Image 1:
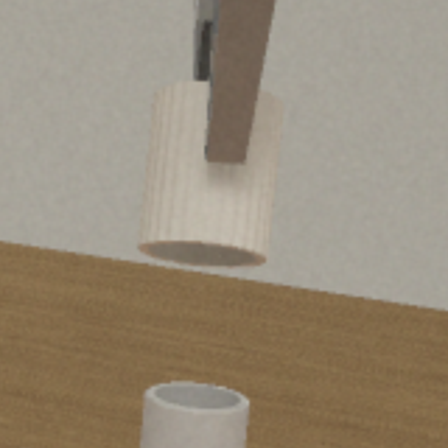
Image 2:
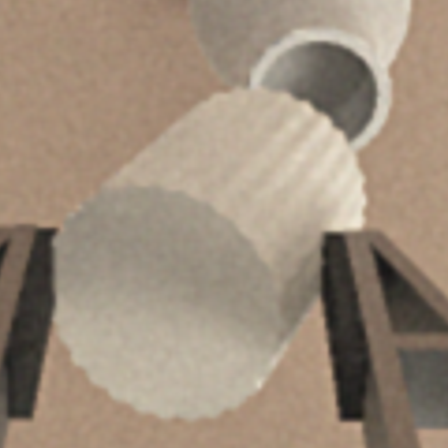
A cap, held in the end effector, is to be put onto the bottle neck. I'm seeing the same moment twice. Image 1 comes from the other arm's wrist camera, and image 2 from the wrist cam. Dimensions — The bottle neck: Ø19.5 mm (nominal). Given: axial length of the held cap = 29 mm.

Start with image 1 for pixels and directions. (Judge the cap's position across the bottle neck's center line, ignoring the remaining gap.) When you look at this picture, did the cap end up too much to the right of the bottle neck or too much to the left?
left

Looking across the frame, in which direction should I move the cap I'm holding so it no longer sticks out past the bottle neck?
To the right.

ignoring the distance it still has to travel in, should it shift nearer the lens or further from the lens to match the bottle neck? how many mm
nearer the lens, 8.1 mm

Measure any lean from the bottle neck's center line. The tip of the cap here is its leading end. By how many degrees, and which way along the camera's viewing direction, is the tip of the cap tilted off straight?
22° toward the camera
